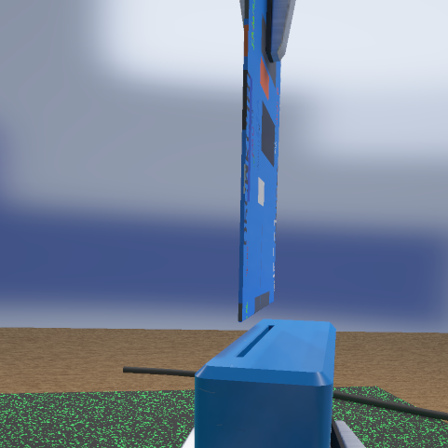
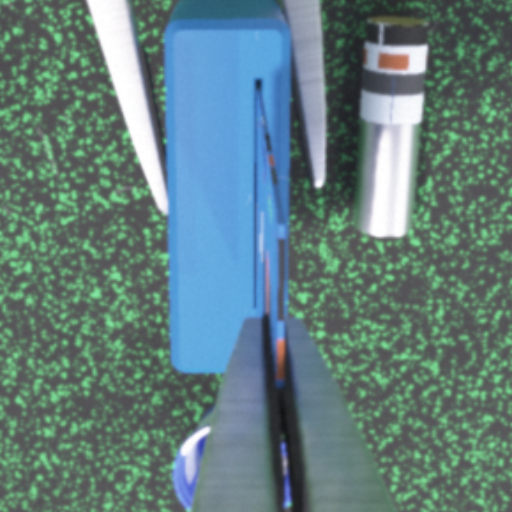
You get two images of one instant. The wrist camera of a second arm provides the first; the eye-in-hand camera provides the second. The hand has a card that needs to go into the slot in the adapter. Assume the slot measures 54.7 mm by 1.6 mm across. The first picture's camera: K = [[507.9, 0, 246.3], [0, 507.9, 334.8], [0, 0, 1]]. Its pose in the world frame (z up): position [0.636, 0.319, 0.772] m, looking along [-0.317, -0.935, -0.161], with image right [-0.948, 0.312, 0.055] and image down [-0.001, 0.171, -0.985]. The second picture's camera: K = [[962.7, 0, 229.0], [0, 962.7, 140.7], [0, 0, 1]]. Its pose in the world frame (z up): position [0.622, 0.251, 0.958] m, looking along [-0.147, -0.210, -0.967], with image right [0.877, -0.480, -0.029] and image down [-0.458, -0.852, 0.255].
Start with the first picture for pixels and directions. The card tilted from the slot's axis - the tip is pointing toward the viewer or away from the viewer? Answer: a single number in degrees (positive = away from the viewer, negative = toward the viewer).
0

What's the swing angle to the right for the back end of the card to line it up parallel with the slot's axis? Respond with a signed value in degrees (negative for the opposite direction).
0
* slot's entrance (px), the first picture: [257, 337]
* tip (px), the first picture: [259, 309]
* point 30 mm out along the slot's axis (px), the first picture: [260, 224]
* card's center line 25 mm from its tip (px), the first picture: [261, 214]
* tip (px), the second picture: [258, 207]
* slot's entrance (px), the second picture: [258, 196]
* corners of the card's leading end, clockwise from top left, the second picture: [256, 93], [261, 93], [259, 314], [255, 314]
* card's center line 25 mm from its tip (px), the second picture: [262, 248]
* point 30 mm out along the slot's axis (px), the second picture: [263, 244]
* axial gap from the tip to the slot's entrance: 7.6 mm
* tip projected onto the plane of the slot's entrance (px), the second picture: [257, 196]
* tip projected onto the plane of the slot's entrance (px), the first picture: [258, 338]
